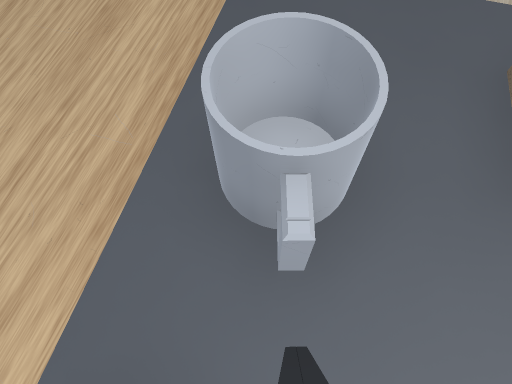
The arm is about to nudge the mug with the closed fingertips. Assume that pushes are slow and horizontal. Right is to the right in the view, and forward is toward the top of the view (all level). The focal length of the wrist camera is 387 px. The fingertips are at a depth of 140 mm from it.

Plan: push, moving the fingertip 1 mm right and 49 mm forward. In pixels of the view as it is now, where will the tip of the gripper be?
(291, 229)

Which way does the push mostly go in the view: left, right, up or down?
up

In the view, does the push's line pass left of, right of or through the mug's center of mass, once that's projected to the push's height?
Through it

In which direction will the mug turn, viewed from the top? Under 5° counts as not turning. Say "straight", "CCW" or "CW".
straight
